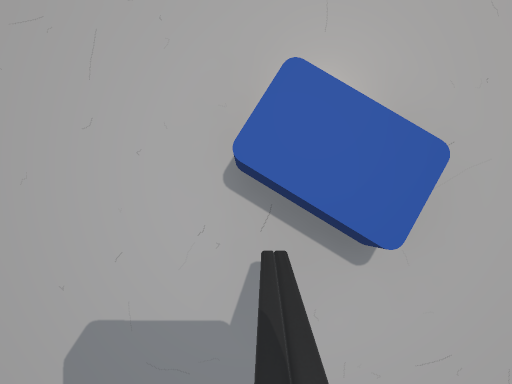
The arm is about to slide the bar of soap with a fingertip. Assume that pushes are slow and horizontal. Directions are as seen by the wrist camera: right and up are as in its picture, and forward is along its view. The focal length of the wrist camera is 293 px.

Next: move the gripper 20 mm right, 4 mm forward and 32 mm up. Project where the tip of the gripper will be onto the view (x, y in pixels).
(320, 180)

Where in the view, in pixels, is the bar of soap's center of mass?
(333, 156)

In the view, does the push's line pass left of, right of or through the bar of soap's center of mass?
Through it

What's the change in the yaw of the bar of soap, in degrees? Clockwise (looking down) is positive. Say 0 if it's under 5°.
0
